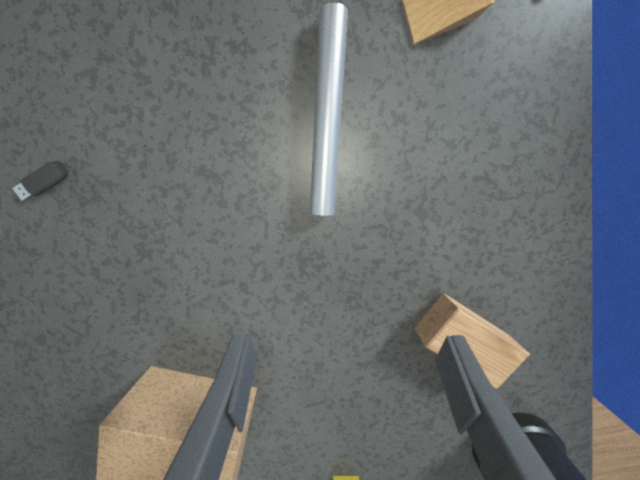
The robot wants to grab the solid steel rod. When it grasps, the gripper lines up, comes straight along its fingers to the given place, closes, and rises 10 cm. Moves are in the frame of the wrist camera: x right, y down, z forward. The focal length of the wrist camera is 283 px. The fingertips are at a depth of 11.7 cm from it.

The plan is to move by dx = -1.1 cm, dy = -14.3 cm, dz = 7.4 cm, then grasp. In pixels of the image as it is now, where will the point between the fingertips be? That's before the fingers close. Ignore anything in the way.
[320, 93]

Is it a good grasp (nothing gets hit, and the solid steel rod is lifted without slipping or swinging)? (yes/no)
no
